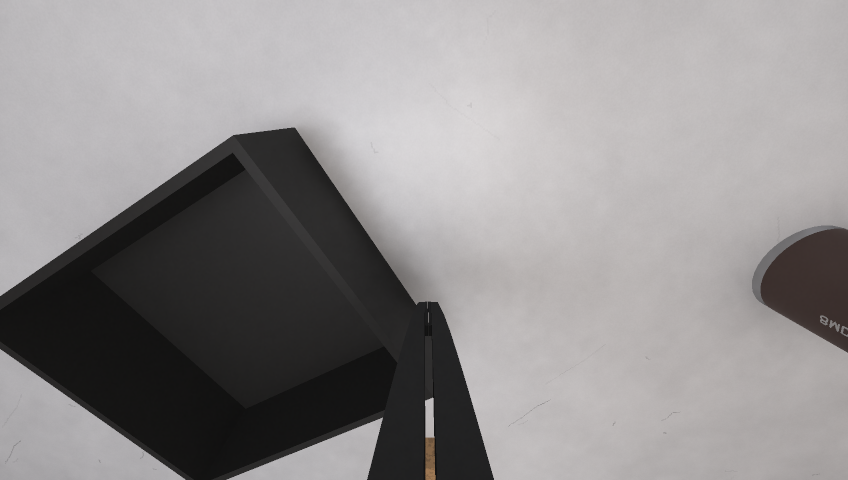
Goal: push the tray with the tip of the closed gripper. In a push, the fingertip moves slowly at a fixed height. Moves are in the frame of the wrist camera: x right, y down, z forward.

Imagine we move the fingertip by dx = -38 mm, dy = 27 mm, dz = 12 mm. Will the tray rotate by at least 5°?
Yes

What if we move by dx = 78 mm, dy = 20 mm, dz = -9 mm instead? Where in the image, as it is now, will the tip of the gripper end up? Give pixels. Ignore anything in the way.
(615, 357)

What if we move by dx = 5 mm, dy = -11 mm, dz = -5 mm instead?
(438, 283)
